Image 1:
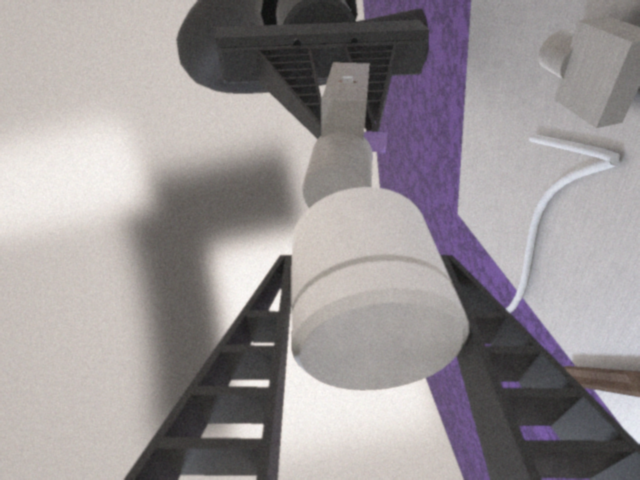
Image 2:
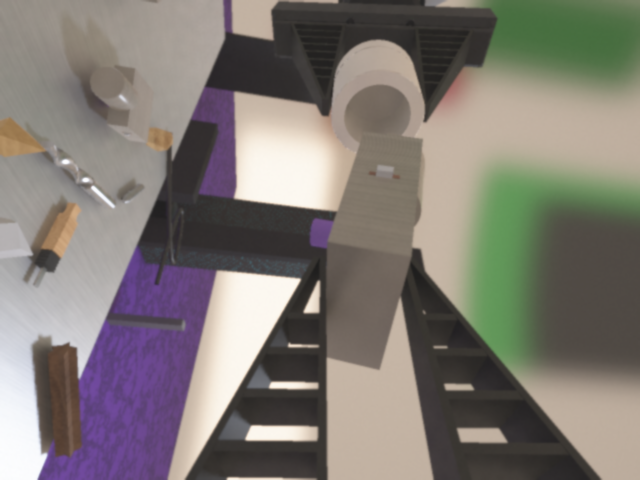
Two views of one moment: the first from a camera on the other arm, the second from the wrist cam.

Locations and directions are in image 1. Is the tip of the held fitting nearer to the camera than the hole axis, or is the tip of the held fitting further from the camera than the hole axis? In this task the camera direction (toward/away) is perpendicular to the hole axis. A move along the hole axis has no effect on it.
further
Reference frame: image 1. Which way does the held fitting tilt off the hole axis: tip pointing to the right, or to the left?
left
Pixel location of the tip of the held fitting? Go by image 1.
(336, 195)
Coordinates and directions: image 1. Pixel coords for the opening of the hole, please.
(358, 242)
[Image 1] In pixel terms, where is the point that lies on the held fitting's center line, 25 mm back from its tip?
(341, 158)
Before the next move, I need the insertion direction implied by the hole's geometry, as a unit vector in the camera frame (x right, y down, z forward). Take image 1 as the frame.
[0.05, 0.67, -0.74]
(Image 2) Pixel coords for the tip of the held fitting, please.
(390, 163)
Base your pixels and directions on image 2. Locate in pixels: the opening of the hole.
(377, 117)
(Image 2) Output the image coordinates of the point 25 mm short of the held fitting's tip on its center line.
(381, 207)
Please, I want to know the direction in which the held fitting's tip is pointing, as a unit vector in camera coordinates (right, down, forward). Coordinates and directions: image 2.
[0.25, -0.70, 0.67]
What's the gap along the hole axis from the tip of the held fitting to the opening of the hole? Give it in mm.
28 mm
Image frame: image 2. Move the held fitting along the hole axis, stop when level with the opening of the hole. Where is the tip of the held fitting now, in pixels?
(385, 124)
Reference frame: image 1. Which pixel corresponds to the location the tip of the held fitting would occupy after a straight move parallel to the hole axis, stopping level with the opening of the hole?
(344, 250)
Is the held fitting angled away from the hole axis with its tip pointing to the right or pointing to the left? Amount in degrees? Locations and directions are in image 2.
right, 10°
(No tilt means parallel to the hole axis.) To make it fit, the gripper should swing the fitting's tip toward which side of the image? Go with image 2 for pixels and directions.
Left
